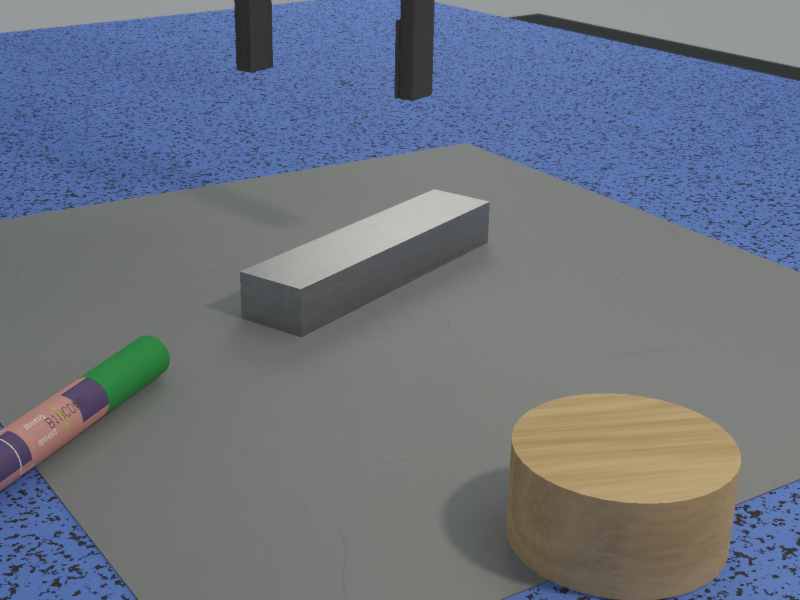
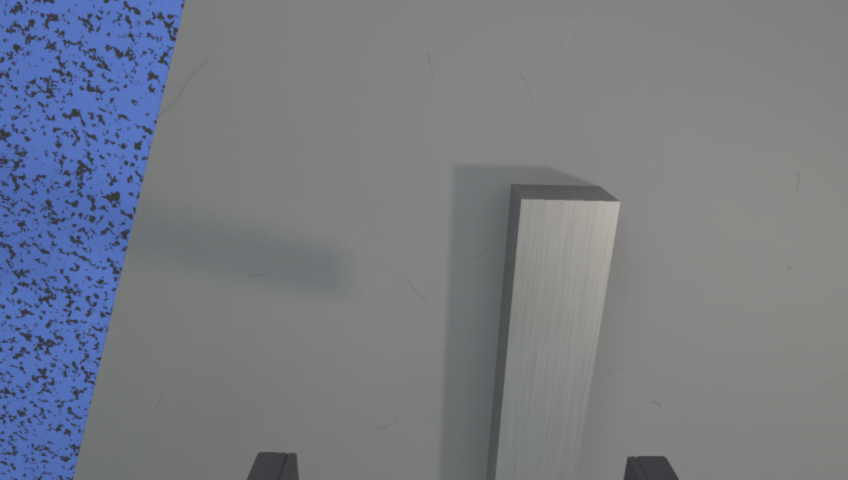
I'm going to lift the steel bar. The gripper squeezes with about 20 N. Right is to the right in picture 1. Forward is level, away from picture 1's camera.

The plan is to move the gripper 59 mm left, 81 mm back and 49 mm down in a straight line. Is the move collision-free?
Yes.
